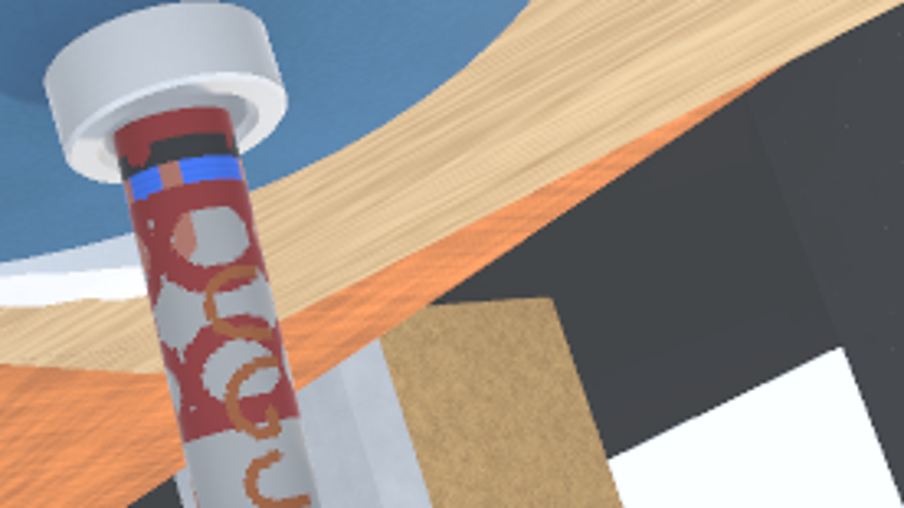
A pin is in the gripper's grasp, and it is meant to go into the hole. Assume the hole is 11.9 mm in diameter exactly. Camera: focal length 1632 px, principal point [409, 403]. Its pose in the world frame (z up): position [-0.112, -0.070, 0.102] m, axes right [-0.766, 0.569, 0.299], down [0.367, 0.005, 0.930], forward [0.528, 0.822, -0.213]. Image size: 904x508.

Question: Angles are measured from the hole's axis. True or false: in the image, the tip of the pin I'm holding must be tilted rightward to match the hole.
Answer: False
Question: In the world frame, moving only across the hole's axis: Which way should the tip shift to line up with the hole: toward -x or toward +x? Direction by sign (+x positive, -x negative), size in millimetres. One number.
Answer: 2.1
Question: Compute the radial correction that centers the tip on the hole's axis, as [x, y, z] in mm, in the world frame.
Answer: [2.1, 3.3, 0.0]
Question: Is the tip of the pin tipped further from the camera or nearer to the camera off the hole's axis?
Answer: nearer
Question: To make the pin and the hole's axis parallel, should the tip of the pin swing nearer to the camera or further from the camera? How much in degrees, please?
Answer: further, 9°
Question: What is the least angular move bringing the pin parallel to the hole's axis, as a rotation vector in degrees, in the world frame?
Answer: [5, -8, 0]
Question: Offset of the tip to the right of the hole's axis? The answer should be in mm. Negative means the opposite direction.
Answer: -0.4
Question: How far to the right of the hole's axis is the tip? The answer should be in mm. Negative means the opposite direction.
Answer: -0.4
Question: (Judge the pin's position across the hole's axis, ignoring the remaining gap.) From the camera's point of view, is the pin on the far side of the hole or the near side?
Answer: The near side
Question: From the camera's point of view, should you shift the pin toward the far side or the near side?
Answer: The far side
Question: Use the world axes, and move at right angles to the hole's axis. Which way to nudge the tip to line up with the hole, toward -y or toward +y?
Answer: +y
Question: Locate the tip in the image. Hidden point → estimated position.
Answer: [171, 126]
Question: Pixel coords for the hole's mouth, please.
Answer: [178, 134]
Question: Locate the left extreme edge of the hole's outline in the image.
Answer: [106, 154]
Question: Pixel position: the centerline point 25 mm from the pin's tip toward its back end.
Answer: [243, 439]
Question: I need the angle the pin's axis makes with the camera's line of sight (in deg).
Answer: 75°
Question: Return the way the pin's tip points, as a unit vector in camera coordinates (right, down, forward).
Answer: [-0.23, -0.97, 0.07]
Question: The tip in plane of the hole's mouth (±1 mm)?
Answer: yes
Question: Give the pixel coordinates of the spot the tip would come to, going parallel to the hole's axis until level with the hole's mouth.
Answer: [168, 116]
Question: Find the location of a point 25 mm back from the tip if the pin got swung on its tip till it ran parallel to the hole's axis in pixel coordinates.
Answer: [261, 426]
